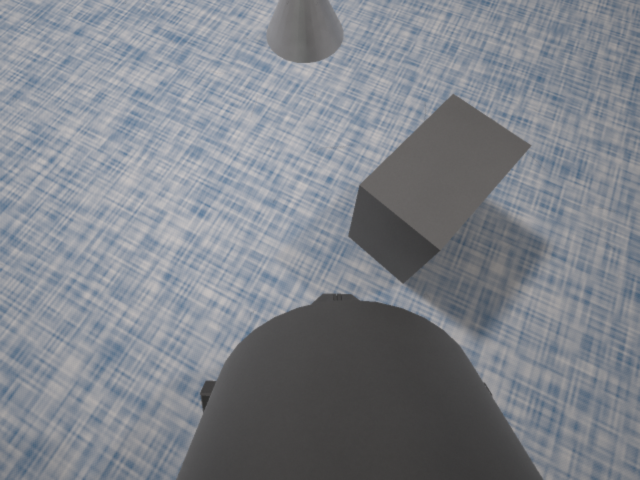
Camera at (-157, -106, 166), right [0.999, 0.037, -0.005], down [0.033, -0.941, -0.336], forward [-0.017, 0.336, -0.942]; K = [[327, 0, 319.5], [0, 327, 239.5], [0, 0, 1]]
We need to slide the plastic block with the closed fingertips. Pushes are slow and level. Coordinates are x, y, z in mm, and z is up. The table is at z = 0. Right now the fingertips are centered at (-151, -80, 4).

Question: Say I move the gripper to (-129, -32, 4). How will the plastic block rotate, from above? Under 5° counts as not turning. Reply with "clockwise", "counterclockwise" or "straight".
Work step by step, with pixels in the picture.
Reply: The push goes from (336, 299) to (379, 212).
In the picture, it goes mostly up.
The center of mass is at (425, 197). Projected to the push's height, it's at (412, 218).
The push's line passes left of the center of mass.
Pushing up, left of the center of mass, turns it clockwise.
Answer: clockwise
